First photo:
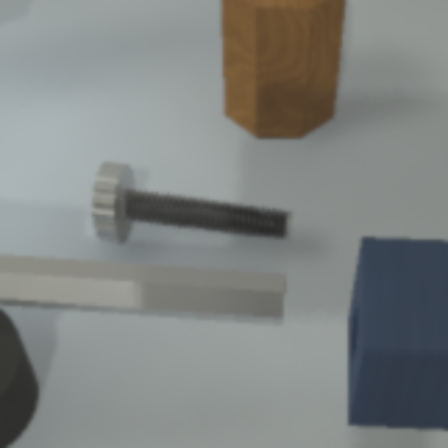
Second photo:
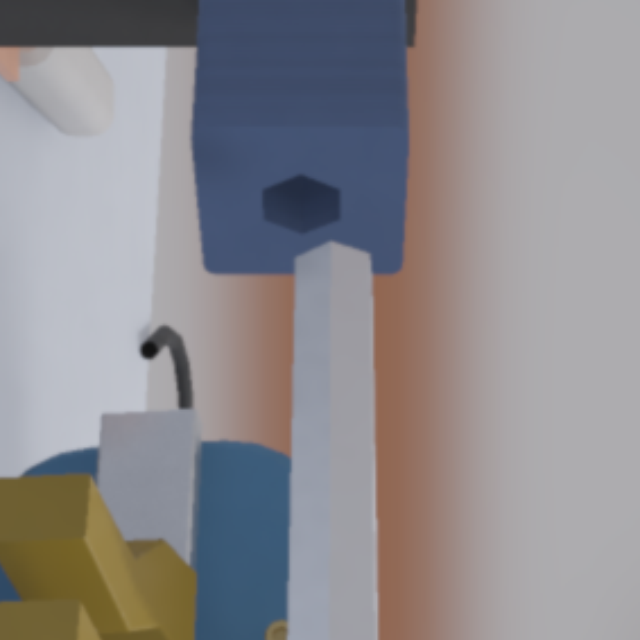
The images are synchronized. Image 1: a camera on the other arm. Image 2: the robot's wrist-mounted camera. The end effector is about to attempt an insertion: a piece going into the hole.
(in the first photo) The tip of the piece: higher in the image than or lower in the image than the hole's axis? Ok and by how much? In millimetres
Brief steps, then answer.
Leading end at (284, 300), hole at (354, 333)
Gap along the axis ≈ 10.5 mm
Pushed straight in, it lands at (356, 303)
Its miss has a component of 30.8 px toward the top of the picture
Scale that way ≈ 6.99 px/mm
Offset = 30.8 / 6.99 = 4.4 mm
Final answer: Higher, 4.4 mm
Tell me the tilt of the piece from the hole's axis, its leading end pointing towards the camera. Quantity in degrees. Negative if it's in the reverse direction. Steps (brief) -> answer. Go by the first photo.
If it were straight, the piece would be seen about 90° from end-on
It's seen about 91° from end-on
Its back end leans 91 - 90 = 1° further from the camera, so its leading end points nearer to the camera
Final answer: 1
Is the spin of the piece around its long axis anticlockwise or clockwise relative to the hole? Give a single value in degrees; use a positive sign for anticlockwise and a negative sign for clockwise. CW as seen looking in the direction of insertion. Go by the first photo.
5
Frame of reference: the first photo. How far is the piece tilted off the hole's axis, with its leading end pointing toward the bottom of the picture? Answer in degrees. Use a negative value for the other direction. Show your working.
Leading end at (284, 300)
30 mm back along its center line: (82, 285)
If it were straight, that would be at (80, 291)
The difference has a component of 5.5 px toward the top of the picture
At about 6.97 px/mm, that's 5.5 / 6.97 = 0.8 mm
Its back end leans asin(0.8 / 30) = 2° that way, so its leading end points toward the bottom of the picture
Final answer: 2
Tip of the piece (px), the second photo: (334, 269)
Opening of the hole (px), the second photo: (301, 204)
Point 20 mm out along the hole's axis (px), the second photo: (299, 377)
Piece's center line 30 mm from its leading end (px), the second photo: (333, 558)
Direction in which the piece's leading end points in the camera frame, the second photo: [0.00, -0.80, 0.60]
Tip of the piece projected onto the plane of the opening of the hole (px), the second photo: (334, 181)
